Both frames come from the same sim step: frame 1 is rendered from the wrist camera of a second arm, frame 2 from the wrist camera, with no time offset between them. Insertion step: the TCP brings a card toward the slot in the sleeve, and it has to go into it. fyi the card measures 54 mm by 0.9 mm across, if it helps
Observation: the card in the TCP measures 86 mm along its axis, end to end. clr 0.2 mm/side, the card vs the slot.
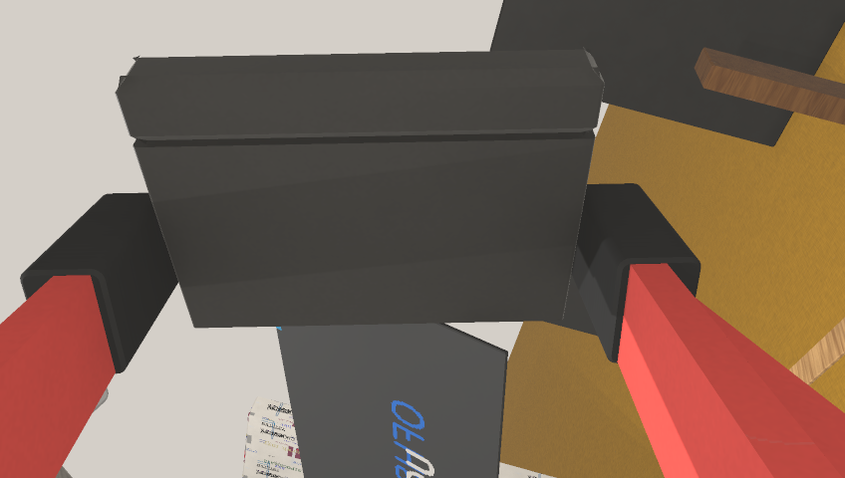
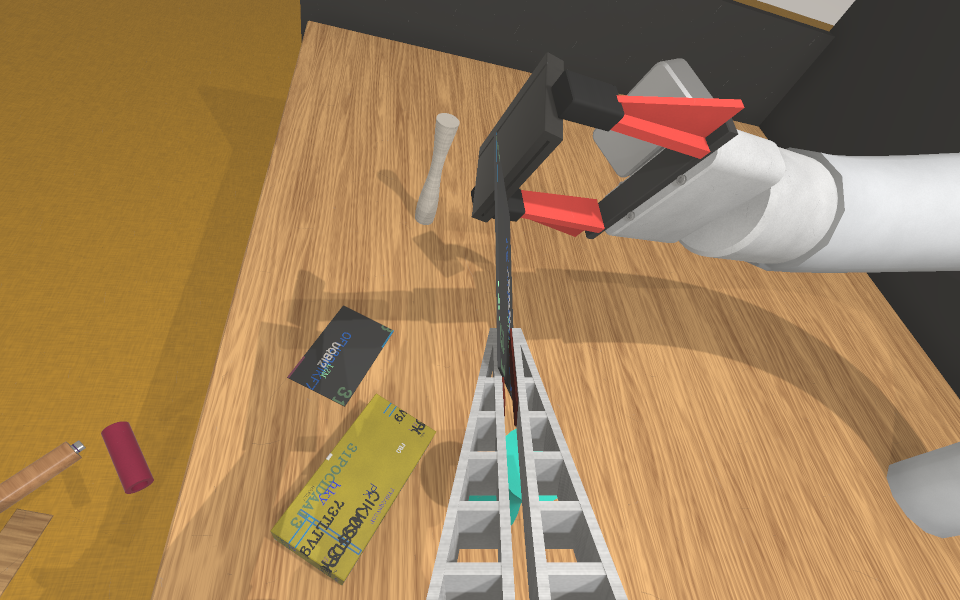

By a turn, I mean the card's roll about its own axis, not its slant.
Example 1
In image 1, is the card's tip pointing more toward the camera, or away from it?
toward
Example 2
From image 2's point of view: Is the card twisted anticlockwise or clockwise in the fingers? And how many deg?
anticlockwise, 9 deg
